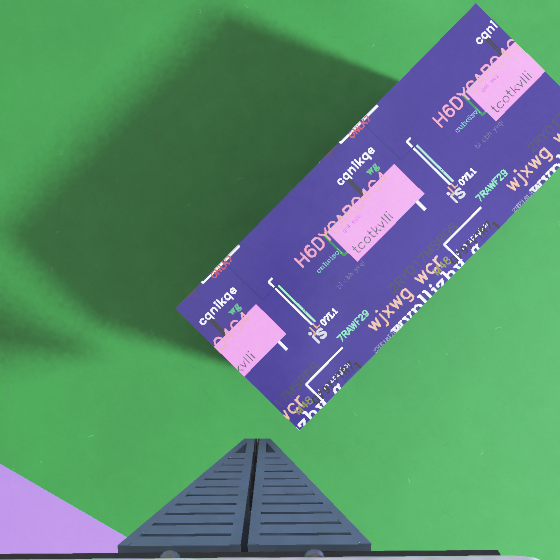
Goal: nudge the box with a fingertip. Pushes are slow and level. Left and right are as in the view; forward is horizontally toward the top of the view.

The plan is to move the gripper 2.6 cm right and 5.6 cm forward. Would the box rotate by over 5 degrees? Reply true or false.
false

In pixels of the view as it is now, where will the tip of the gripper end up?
[325, 299]
